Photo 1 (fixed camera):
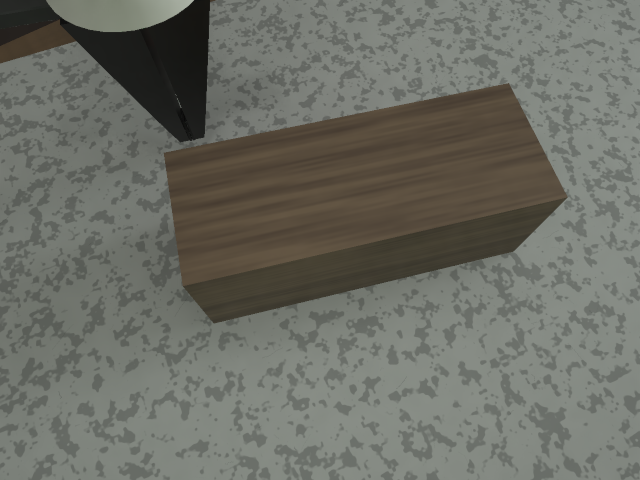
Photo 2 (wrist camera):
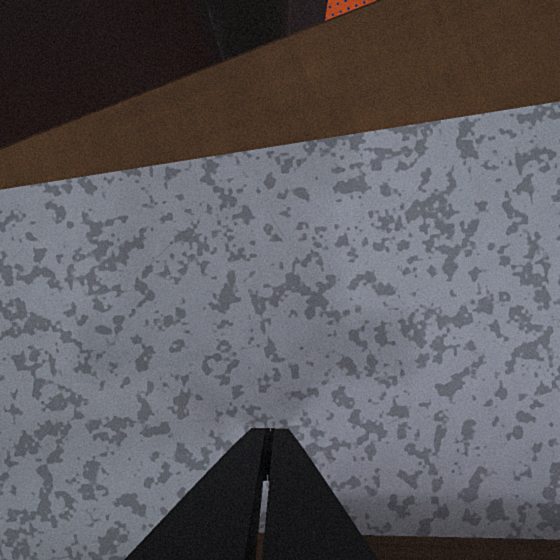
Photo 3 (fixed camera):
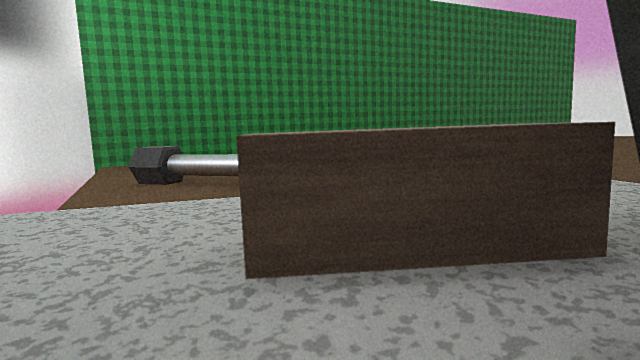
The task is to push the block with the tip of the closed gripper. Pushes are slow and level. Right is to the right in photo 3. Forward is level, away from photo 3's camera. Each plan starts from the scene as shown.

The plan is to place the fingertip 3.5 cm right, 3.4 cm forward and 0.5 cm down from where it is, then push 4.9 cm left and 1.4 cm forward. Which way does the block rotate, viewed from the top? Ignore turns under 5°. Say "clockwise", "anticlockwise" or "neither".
neither

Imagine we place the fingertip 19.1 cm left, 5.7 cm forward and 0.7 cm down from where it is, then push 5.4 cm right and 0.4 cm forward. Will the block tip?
No

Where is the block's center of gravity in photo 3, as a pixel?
(409, 188)

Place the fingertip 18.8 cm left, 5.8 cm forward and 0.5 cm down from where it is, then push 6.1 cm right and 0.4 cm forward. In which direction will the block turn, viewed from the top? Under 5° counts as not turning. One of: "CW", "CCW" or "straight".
straight

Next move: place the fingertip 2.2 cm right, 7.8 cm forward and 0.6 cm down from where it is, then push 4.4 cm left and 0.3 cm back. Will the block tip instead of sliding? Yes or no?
No

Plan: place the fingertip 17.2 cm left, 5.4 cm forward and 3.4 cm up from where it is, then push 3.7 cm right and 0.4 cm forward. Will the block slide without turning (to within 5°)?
Yes

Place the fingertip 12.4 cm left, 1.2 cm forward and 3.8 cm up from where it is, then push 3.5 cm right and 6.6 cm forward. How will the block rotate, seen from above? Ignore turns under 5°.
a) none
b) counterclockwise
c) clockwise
c

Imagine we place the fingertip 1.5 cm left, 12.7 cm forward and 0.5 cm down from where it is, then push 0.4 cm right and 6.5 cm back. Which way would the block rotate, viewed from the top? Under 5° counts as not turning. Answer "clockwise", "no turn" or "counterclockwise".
clockwise

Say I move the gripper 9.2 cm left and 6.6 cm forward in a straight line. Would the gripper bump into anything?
Yes

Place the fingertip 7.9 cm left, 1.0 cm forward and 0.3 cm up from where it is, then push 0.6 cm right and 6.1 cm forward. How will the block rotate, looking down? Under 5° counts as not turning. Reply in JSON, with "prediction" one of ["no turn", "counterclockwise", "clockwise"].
{"prediction": "no turn"}

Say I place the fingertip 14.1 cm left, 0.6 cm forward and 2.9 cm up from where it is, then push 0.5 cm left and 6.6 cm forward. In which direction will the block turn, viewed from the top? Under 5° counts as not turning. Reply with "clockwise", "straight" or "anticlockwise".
clockwise

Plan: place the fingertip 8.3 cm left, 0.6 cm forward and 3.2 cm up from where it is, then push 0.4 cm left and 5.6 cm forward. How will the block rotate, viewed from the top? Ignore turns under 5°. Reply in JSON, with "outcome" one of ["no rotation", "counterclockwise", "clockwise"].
{"outcome": "clockwise"}

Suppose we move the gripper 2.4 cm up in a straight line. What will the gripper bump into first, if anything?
Nothing
